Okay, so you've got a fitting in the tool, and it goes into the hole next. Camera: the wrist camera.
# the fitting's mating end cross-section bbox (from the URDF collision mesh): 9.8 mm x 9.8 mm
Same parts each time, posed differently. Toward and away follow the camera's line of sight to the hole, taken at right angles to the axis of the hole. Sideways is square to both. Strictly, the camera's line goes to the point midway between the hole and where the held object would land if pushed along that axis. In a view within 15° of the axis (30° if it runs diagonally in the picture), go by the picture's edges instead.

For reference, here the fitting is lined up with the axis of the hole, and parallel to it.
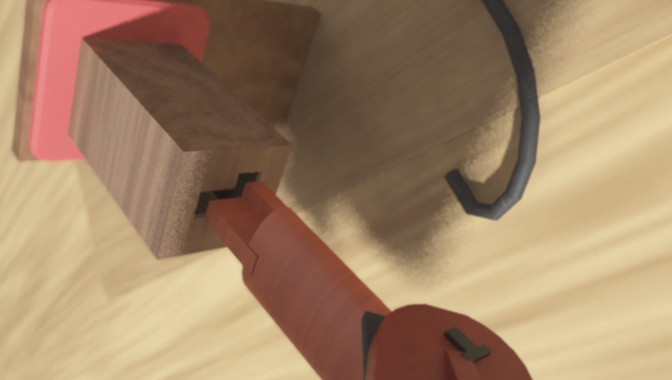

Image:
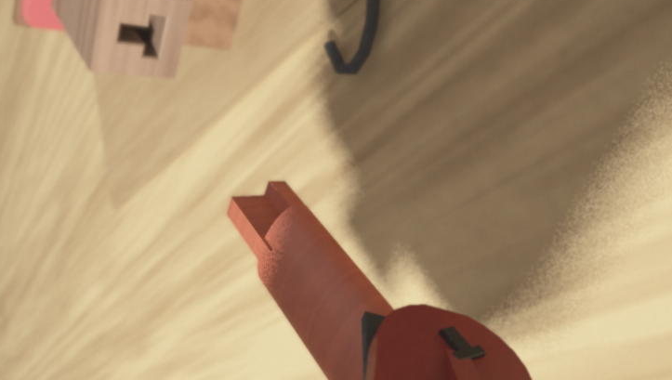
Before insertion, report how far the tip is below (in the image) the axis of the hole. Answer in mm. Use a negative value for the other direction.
2.4
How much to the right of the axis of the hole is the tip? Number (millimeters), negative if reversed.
-2.2
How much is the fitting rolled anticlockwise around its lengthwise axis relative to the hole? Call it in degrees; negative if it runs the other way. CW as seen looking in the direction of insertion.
0.0
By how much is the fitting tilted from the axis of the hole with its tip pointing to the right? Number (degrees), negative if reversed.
0.0
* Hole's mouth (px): [141, 35]
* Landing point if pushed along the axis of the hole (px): [135, 46]
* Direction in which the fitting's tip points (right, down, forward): [-0.53, -0.56, 0.64]
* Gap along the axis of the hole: 66.3 mm

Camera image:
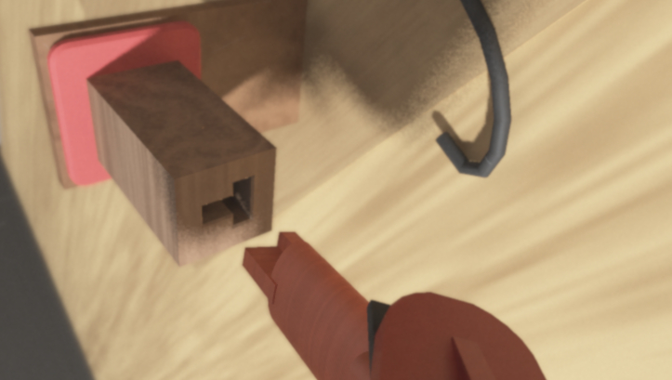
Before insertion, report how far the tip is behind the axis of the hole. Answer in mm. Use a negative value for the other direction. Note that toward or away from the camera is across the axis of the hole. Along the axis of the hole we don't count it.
4.3
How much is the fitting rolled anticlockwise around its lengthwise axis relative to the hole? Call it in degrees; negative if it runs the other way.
-14.5
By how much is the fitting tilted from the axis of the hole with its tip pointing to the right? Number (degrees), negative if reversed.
0.9
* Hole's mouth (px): [228, 207]
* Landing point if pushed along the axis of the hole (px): [235, 220]
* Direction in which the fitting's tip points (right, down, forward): [-0.48, -0.35, 0.81]
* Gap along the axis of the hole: 11.5 mm

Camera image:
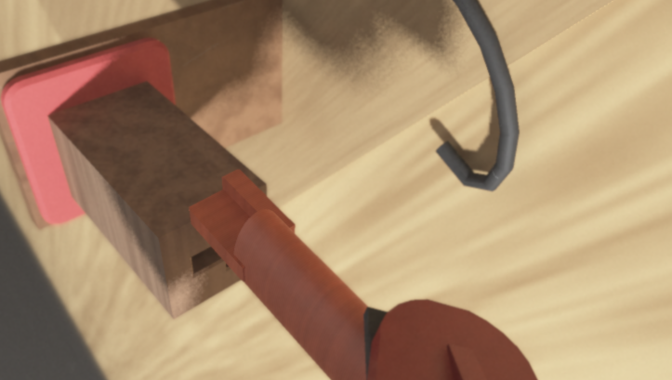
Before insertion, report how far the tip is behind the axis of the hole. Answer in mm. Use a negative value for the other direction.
-12.0
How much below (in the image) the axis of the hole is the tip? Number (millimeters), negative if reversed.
-5.6
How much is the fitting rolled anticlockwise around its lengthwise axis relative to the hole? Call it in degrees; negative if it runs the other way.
2.4
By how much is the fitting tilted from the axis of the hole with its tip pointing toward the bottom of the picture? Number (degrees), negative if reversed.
-2.3
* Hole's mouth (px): [219, 252]
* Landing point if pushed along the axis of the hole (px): [212, 199]
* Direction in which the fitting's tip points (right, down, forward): [-0.66, -0.59, 0.47]
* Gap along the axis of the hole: 0.5 mm

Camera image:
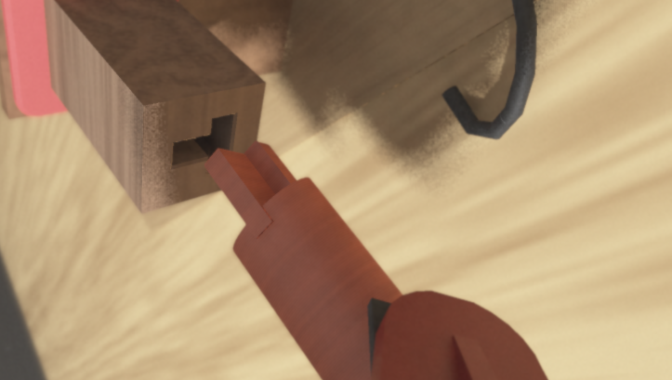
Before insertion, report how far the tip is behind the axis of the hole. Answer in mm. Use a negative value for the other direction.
-2.4
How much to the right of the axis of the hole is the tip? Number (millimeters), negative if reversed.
1.9
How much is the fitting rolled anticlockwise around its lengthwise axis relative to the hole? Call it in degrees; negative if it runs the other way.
-31.4
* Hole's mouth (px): [203, 148]
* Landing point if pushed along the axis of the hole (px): [206, 133]
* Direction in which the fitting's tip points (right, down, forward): [-0.59, -0.72, 0.37]
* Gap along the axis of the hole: 7.8 mm
